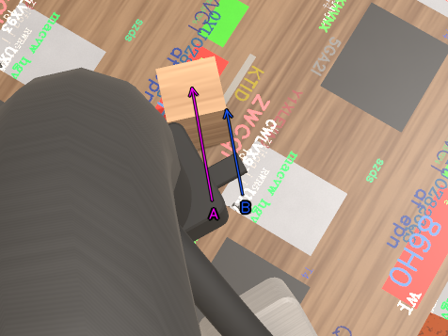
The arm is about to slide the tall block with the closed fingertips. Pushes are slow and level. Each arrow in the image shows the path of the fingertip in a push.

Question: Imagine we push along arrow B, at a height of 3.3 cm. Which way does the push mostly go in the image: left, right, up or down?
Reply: up

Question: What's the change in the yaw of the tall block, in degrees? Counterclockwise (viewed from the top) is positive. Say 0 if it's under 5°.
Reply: 17
